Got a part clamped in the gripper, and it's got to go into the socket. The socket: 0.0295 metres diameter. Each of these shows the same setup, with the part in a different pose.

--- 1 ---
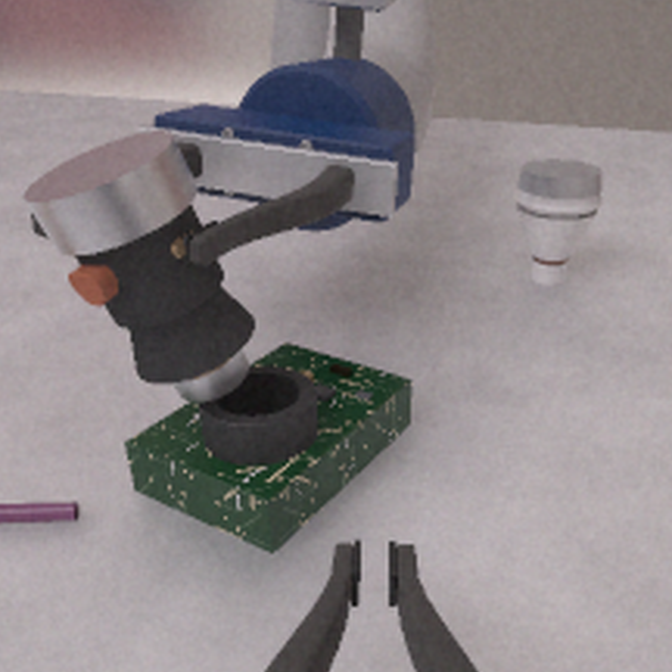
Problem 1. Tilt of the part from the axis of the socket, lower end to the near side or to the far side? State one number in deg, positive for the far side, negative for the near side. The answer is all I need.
+3
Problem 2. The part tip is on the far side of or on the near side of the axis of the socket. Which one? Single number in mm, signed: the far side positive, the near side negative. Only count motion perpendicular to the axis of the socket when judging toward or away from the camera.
+5.8
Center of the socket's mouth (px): (257, 393)
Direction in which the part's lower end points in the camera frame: [0.28, 0.76, 0.59]

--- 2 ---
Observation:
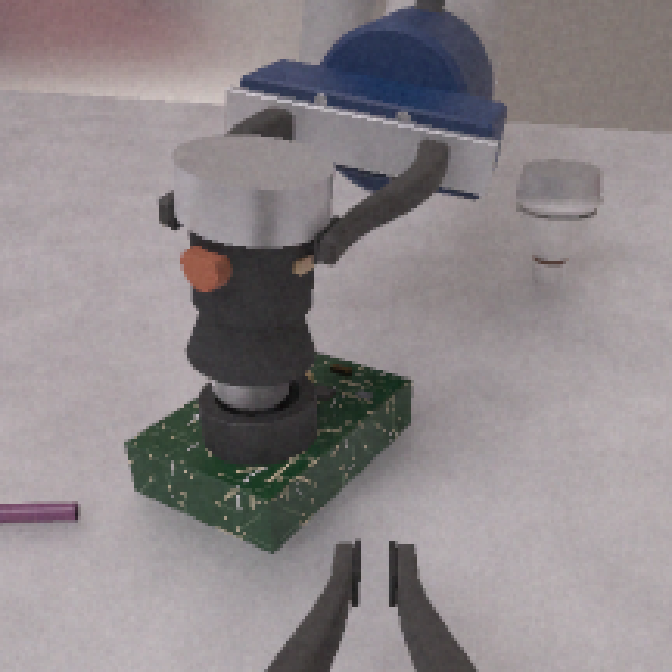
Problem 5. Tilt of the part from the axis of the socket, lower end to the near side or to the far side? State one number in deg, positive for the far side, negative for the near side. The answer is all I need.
+6
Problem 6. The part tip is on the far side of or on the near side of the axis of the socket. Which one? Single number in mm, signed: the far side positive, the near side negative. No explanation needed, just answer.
-1.3
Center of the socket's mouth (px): (257, 393)
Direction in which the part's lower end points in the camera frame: [-0.12, 0.80, 0.58]

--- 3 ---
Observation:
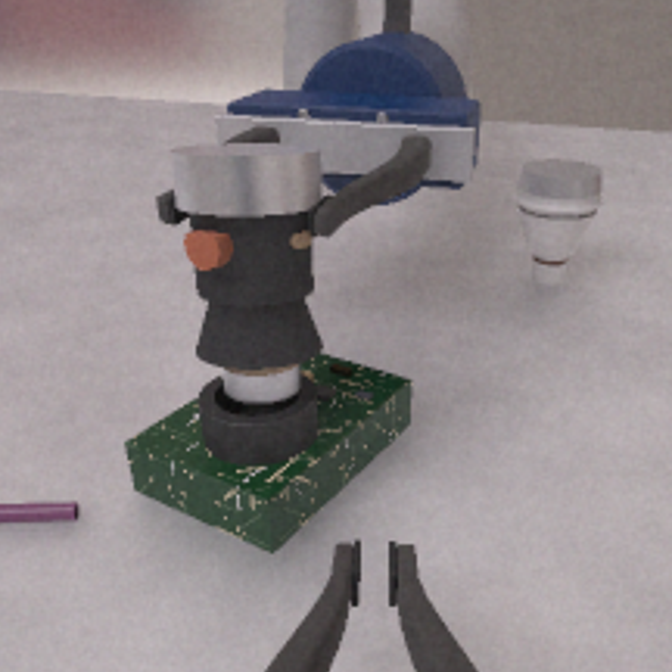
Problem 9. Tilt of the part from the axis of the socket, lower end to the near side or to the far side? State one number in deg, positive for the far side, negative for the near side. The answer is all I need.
-7
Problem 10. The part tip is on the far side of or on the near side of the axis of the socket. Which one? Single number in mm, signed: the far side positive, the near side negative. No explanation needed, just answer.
-0.5
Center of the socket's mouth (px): (257, 393)
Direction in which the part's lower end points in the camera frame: [-0.01, 0.92, 0.40]

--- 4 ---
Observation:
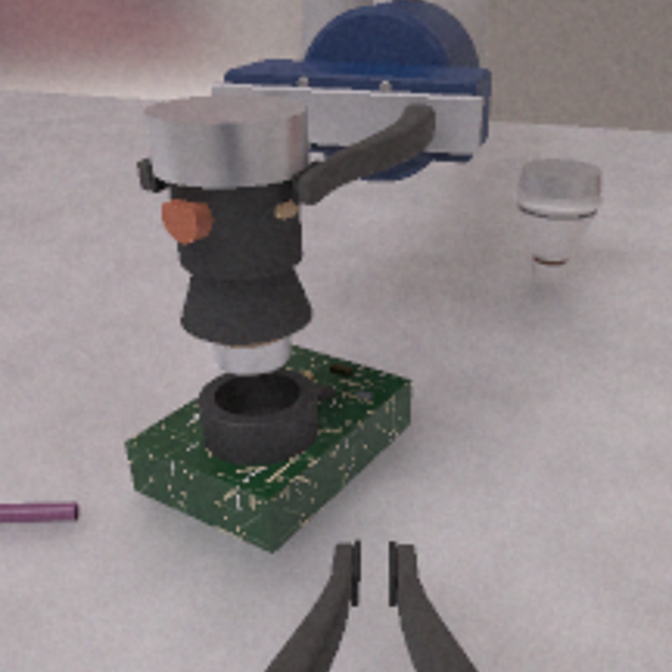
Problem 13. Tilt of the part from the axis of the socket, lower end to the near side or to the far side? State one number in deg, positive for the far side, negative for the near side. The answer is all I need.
0
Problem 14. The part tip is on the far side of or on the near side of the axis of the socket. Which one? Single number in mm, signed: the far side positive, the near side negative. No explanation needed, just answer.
-1.0
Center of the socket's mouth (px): (257, 393)
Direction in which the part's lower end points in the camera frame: [-0.01, 0.85, 0.52]

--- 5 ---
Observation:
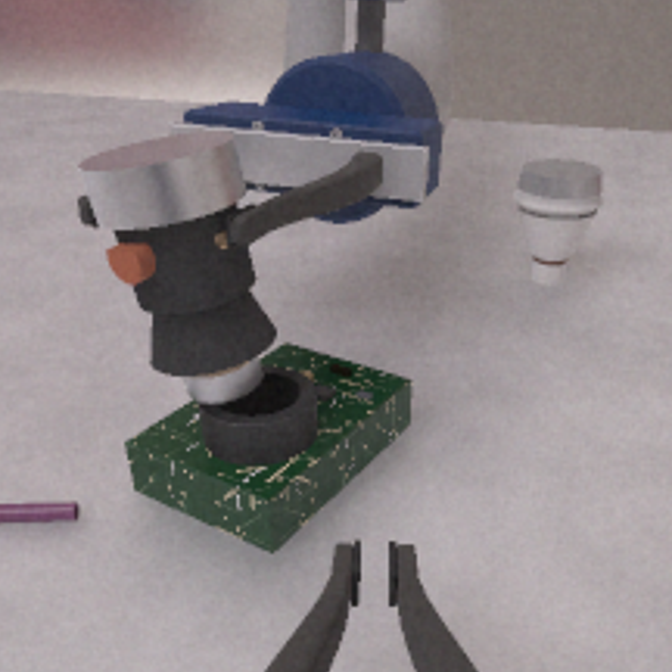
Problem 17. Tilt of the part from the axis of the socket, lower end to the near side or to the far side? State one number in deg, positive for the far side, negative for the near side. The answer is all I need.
-3
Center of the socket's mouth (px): (257, 393)
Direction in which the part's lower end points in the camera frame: [0.14, 0.85, 0.50]

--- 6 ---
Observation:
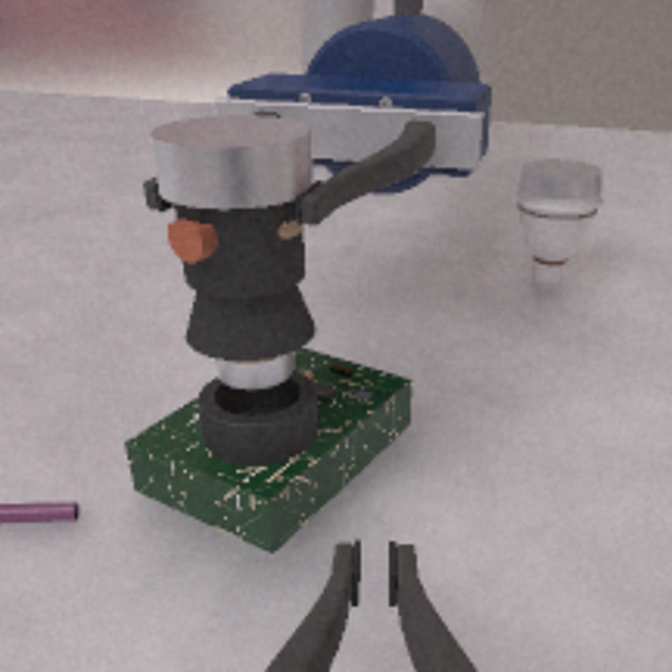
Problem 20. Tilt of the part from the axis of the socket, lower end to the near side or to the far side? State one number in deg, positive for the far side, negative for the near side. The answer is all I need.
0
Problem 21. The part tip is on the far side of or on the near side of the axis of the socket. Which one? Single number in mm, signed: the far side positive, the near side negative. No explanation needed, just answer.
0.0
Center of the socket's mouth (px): (257, 393)
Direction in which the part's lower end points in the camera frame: [-0.01, 0.85, 0.52]

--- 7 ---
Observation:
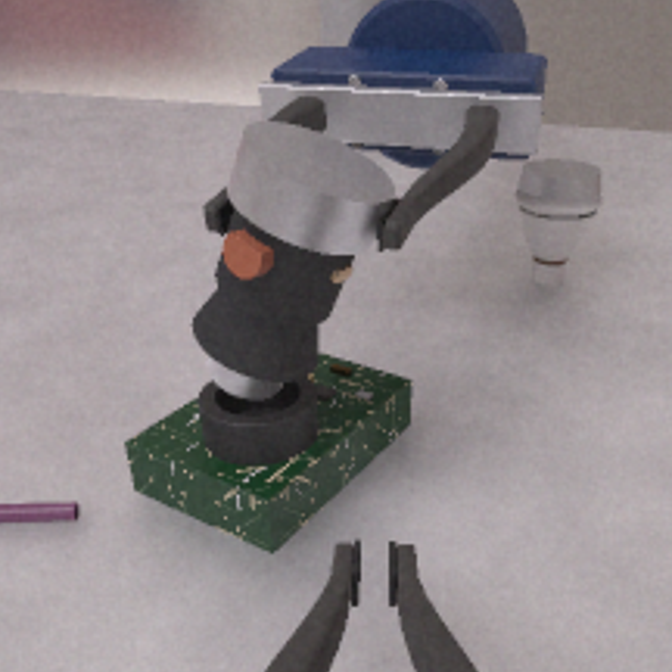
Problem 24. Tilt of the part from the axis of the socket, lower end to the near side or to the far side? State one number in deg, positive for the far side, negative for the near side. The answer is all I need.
+10
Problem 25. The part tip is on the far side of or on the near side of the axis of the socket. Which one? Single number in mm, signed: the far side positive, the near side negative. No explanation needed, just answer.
-2.0
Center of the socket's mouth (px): (257, 393)
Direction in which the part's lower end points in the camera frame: [-0.38, 0.74, 0.56]

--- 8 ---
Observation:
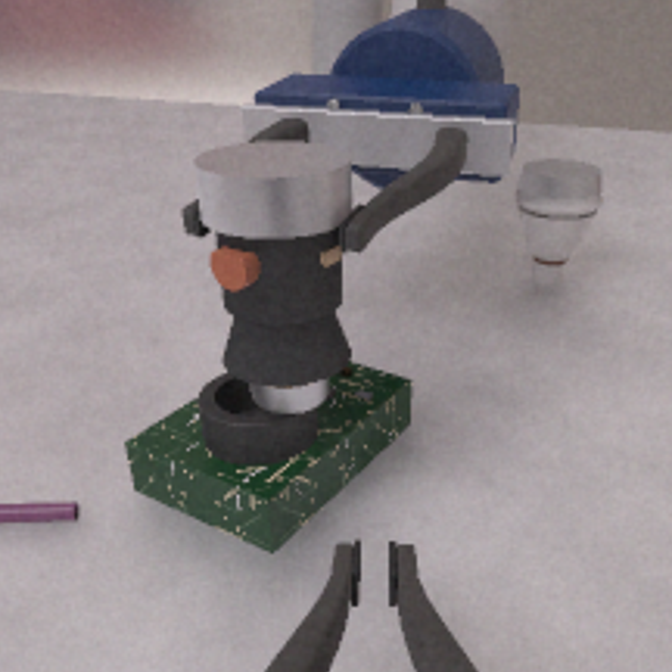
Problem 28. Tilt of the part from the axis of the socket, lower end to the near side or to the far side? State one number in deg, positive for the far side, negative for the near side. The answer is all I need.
0
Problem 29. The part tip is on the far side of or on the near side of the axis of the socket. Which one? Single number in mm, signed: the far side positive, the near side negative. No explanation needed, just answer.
-5.3
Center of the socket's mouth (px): (257, 393)
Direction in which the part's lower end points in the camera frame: [-0.01, 0.85, 0.52]
